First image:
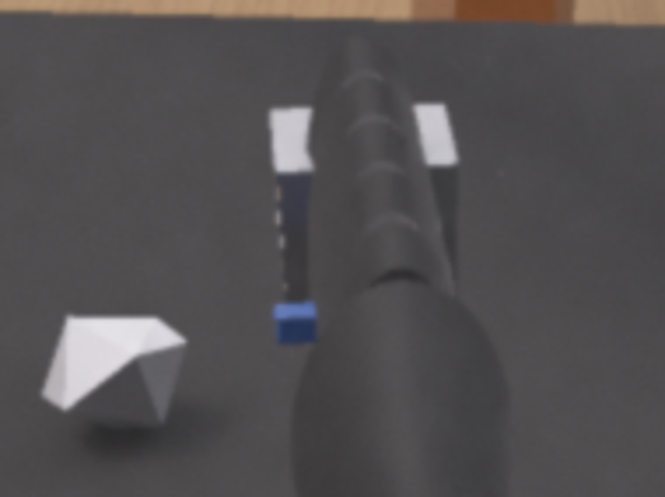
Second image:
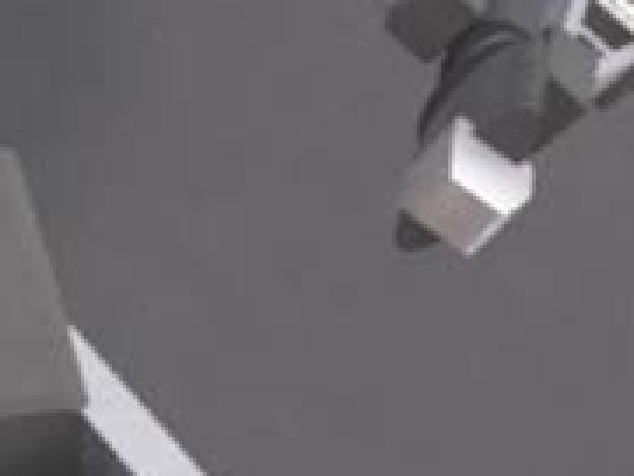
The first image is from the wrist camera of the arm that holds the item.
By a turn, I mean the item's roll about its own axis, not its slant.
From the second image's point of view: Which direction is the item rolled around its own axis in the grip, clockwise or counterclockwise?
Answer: Counterclockwise

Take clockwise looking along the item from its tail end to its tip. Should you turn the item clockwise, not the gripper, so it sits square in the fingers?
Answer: No
